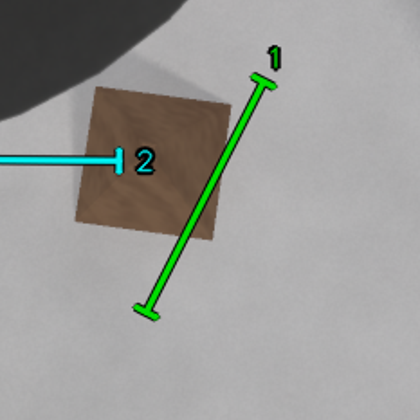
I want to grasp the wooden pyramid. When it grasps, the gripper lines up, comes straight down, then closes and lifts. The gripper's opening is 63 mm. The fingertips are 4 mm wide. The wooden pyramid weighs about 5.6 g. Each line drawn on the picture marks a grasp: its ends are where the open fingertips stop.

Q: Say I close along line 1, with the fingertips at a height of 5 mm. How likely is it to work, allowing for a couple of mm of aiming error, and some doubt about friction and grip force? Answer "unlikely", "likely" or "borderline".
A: unlikely
